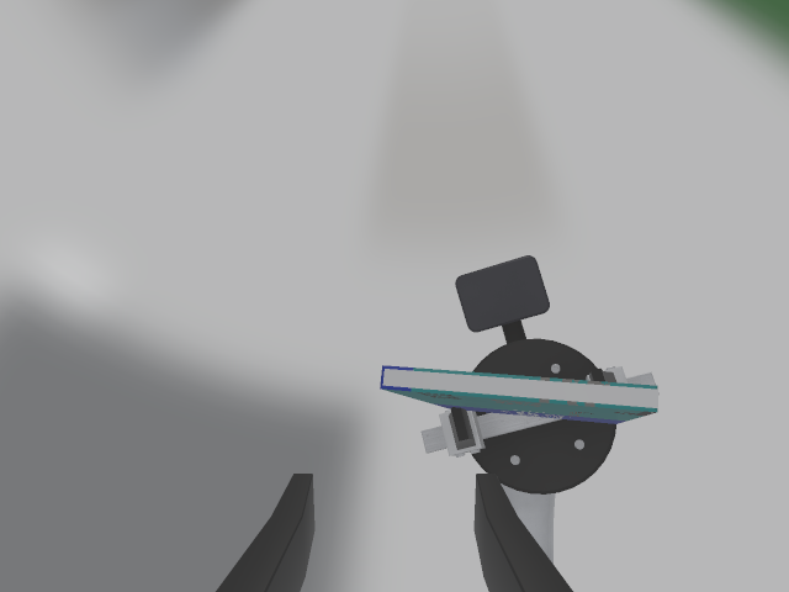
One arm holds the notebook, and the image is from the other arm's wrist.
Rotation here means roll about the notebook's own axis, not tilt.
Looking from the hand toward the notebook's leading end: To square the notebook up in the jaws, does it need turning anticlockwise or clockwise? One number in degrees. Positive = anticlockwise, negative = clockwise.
-19
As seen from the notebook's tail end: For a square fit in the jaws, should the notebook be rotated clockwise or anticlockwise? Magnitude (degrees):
clockwise, 19°
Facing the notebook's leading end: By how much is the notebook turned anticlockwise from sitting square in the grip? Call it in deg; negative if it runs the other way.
-19
